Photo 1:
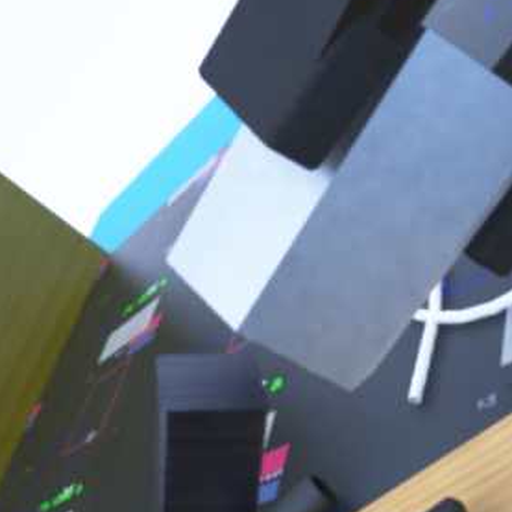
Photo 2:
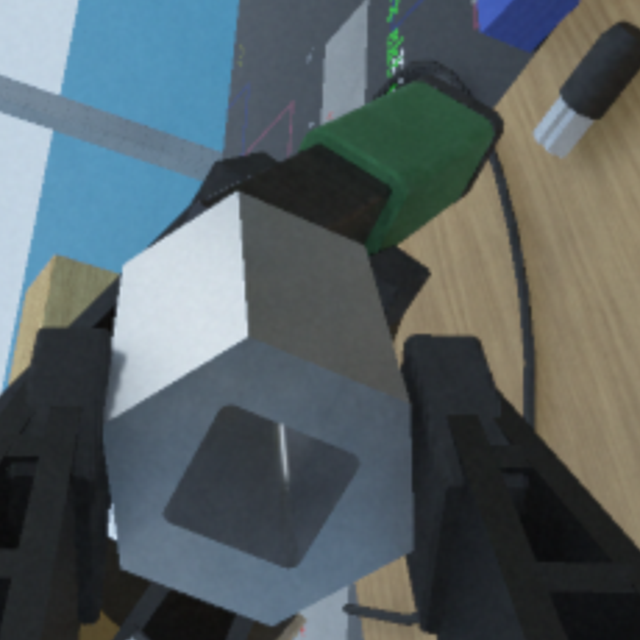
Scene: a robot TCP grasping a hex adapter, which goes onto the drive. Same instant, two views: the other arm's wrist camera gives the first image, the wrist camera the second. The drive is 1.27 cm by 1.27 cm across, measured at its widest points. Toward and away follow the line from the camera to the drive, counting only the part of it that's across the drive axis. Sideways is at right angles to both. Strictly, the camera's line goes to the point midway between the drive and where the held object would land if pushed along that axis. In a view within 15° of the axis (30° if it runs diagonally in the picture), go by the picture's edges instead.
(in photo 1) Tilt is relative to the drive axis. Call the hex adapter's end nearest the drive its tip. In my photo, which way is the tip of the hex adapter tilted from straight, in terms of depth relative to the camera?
Toward the camera
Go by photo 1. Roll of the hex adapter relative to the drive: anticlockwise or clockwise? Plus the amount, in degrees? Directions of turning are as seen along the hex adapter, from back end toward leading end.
clockwise, 2°
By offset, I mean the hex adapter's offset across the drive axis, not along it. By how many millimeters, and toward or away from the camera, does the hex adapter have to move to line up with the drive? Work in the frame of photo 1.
3.1 mm toward the camera.
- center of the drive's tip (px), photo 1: (210, 380)
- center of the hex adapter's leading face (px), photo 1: (273, 320)
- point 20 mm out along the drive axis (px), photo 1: (218, 221)
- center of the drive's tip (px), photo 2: (218, 273)
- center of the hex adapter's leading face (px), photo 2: (248, 315)
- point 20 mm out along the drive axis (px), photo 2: (125, 330)
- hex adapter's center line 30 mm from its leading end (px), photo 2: (259, 476)
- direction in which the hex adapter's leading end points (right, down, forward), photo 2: [0.03, -0.39, 0.92]
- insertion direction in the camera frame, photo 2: [0.51, -0.26, 0.82]
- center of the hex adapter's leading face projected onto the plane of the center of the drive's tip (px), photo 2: (276, 295)
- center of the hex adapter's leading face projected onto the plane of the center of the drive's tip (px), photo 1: (267, 371)
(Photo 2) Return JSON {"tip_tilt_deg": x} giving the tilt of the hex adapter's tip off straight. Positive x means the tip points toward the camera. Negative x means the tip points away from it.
{"tip_tilt_deg": -20}
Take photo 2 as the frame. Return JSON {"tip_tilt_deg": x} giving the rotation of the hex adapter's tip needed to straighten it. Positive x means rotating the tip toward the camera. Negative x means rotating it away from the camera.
{"tip_tilt_deg": 20}
